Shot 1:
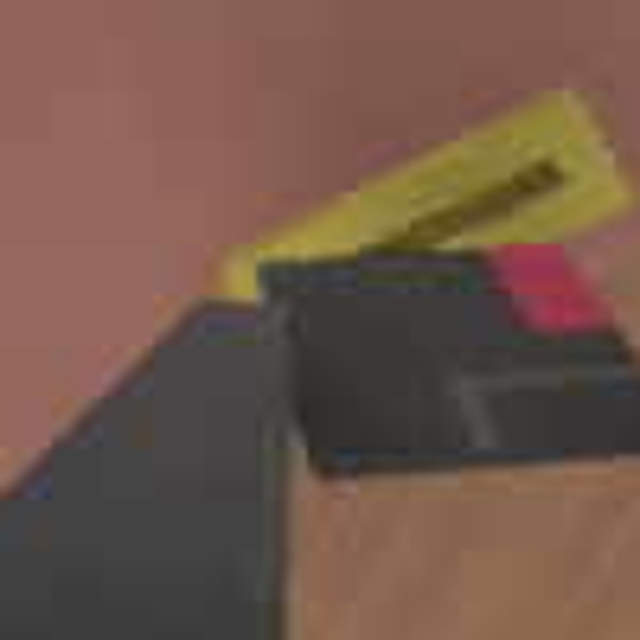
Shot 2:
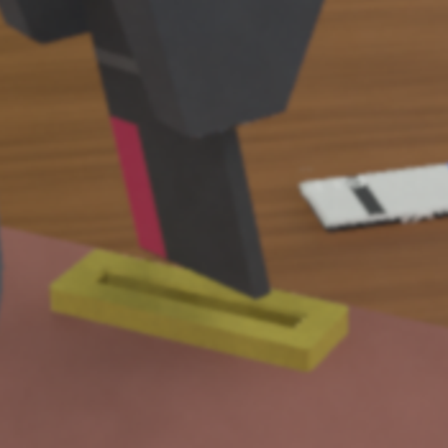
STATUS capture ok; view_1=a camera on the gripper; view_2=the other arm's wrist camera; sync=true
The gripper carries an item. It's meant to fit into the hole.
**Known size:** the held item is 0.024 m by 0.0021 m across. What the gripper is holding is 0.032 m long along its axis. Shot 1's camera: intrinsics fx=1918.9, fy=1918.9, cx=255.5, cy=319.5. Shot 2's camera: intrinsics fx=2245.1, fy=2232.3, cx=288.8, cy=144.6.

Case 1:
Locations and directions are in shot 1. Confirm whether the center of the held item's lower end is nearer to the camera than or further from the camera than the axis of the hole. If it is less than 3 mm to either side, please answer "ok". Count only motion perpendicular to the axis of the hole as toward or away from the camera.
ok

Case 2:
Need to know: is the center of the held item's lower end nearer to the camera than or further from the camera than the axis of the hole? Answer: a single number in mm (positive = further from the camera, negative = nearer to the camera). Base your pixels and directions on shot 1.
0.1

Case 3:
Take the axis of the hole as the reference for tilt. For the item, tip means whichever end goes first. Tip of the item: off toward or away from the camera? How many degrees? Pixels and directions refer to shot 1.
Away, 5°

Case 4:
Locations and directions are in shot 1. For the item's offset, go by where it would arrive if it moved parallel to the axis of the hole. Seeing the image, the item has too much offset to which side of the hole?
The left

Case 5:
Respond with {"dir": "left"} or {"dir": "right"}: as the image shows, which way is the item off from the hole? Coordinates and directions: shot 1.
{"dir": "left"}

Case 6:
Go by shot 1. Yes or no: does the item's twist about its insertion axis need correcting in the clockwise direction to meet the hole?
No

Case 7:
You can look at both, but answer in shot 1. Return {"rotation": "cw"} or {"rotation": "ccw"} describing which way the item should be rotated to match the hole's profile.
{"rotation": "ccw"}
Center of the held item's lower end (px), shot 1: (408, 262)
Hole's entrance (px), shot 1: (422, 239)
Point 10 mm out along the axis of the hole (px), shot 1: (425, 300)
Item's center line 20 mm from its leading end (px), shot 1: (462, 373)
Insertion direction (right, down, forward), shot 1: [0.05, -0.50, 0.86]
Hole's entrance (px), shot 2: (197, 297)
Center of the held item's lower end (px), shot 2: (203, 271)
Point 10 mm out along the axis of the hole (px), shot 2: (194, 216)
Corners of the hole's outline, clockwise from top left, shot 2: (94, 279), (106, 269), (303, 314), (292, 326)
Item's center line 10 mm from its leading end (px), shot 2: (184, 187)
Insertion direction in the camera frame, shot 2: [0.01, 0.91, 0.42]
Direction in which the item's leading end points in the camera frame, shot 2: [0.19, 0.92, 0.34]
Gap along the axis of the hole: 3.7 mm
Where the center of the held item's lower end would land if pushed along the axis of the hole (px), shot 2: (204, 301)
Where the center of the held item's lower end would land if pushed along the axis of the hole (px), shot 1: (407, 240)
